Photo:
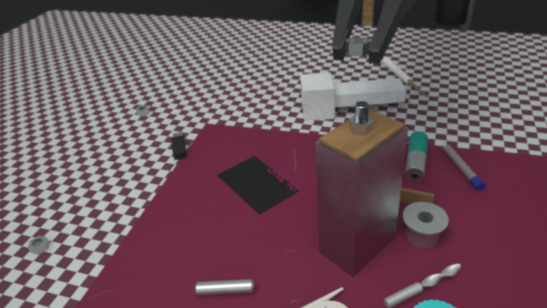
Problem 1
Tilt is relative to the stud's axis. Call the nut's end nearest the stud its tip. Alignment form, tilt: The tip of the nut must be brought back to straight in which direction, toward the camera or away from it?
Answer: The tip must be brought back 8° away from the camera.
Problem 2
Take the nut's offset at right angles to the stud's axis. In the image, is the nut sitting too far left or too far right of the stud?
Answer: Left
